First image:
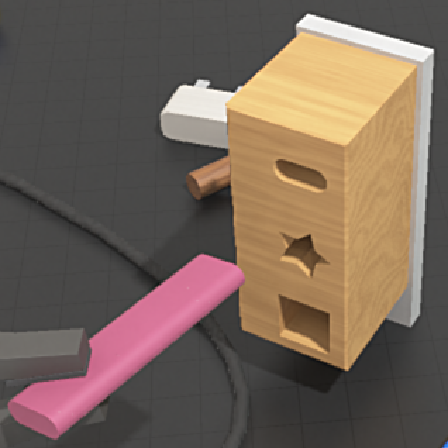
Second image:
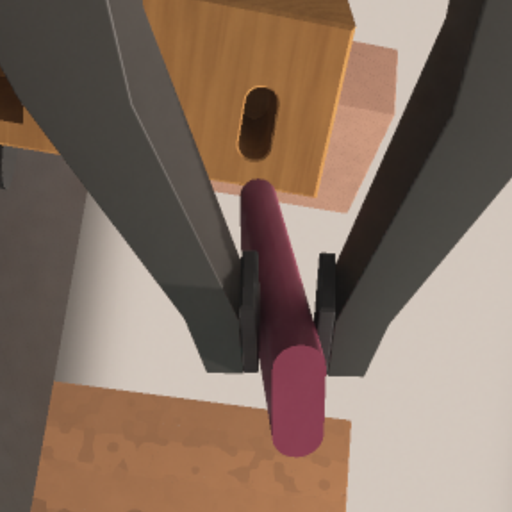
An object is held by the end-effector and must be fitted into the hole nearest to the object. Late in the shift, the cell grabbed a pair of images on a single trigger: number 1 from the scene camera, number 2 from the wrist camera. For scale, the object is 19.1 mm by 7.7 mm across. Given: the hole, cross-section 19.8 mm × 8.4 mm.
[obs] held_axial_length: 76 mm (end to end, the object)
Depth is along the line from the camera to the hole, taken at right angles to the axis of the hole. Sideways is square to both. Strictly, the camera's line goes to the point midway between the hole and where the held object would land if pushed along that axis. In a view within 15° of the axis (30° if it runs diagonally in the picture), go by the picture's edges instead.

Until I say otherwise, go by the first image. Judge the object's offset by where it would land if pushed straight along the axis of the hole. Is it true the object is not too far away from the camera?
Yes
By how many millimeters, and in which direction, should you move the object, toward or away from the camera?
1.0 mm away from the camera
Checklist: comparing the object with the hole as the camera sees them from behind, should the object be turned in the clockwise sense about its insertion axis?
Yes
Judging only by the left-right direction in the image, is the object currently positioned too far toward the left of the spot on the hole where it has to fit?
No
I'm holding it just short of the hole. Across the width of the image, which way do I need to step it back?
To the left.
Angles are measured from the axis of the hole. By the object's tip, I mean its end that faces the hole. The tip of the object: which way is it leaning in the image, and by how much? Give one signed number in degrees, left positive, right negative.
-8°
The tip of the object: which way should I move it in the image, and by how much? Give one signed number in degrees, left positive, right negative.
8°
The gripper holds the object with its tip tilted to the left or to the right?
The tip is tilted to the right.
